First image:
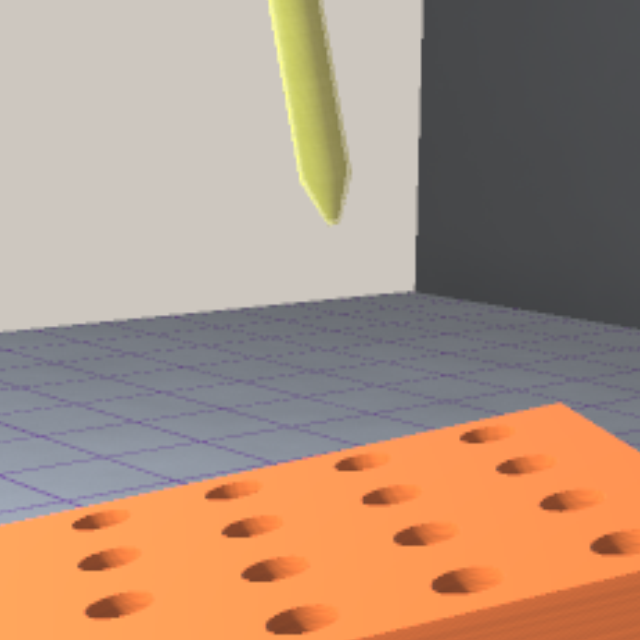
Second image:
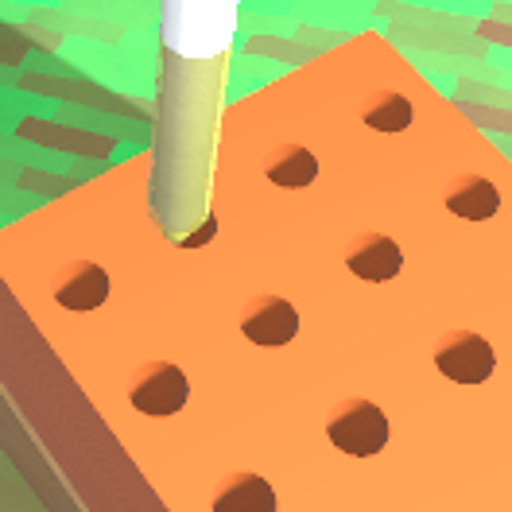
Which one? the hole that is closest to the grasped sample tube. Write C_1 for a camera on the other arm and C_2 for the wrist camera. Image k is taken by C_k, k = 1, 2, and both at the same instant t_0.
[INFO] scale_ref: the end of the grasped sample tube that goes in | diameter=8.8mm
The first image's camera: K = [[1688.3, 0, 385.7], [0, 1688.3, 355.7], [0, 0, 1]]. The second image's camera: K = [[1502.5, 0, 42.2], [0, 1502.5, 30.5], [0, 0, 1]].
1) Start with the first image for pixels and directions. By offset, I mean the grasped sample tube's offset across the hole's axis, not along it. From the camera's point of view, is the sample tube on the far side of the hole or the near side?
The near side
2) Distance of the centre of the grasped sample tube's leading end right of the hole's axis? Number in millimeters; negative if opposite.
2
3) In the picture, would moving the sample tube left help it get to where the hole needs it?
Yes
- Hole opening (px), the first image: [363, 462]
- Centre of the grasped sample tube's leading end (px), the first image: [333, 223]
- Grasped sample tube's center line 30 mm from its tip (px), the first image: [303, 46]
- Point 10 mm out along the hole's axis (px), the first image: [353, 407]
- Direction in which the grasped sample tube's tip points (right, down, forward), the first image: [0.16, 0.96, 0.21]
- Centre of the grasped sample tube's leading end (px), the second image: [174, 236]
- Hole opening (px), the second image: [157, 388]
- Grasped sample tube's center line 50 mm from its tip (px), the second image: [198, 10]
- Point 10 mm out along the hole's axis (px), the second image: [160, 359]
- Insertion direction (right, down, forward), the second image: [0.01, 0.64, 0.77]
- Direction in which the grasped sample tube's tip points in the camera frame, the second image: [0.01, 0.64, 0.77]
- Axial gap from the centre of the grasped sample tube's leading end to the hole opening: 43 mm
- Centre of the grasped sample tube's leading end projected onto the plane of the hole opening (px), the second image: [159, 374]
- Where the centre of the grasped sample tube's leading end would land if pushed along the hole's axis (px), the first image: [374, 462]
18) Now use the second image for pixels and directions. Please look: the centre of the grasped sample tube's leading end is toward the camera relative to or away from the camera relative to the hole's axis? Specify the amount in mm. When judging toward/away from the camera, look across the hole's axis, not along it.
Away, 2 mm
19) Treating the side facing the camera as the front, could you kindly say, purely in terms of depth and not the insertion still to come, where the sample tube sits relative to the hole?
Behind it
